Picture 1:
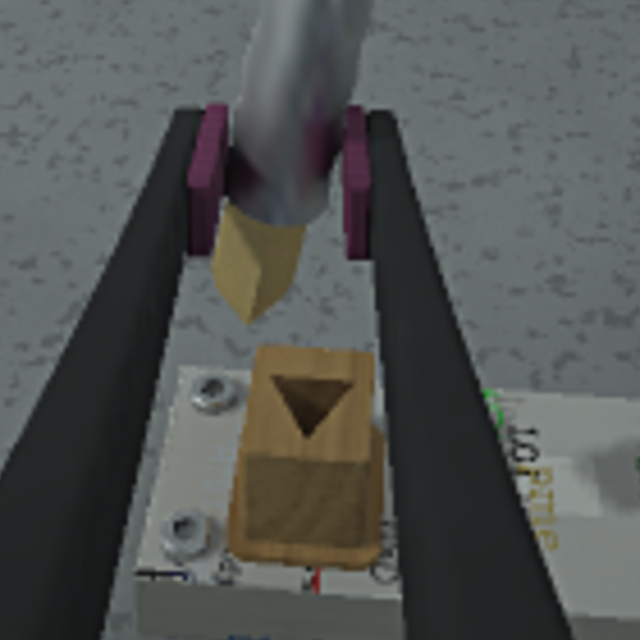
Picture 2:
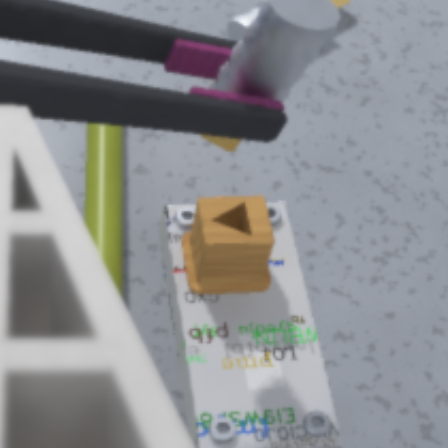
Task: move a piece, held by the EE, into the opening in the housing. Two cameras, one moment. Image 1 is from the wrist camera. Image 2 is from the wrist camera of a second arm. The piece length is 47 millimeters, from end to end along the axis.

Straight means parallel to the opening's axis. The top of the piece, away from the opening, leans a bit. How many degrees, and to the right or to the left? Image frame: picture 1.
11° to the right

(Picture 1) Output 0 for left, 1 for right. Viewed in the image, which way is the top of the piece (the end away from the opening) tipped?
1

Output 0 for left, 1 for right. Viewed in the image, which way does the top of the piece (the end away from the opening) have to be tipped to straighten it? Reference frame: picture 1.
0

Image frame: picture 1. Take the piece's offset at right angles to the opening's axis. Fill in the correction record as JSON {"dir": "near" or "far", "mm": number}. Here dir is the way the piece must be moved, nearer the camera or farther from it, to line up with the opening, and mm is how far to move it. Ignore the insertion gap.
{"dir": "far", "mm": 6.1}

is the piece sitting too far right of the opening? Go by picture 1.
no

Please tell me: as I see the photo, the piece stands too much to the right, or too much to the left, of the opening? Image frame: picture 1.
Too much to the left

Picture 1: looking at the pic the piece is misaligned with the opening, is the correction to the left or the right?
to the right

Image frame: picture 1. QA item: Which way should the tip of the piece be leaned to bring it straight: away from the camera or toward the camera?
The tip should be leaned 12° away from the camera.

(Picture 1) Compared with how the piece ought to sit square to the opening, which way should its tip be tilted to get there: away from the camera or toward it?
Away from the camera
